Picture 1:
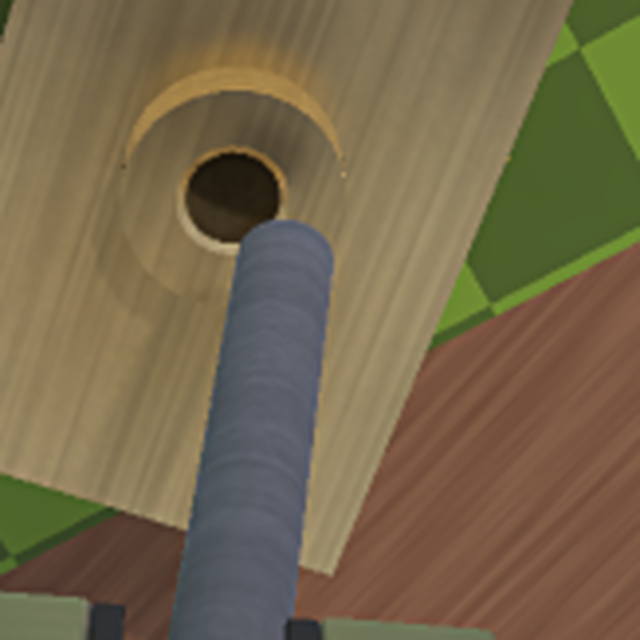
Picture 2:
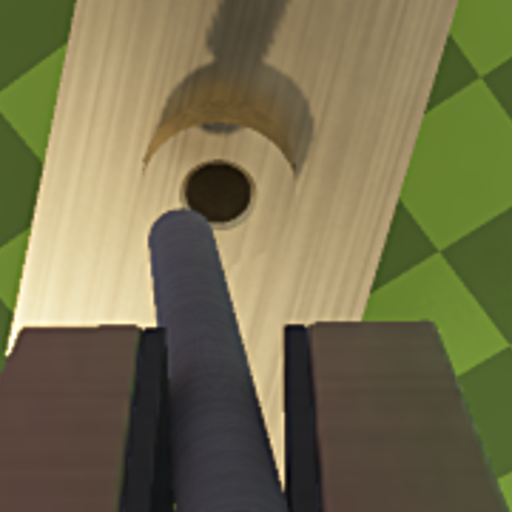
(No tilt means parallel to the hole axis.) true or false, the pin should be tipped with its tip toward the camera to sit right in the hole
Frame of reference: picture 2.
true

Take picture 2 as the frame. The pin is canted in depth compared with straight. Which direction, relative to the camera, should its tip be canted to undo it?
Toward the camera

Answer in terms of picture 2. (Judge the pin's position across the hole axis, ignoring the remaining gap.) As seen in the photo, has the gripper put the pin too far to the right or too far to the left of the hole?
It has put it too far to the left.

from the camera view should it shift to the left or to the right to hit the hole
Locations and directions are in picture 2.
to the right

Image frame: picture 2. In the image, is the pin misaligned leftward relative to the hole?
Yes

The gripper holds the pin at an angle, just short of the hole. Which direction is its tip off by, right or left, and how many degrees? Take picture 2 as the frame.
Left, 4 degrees
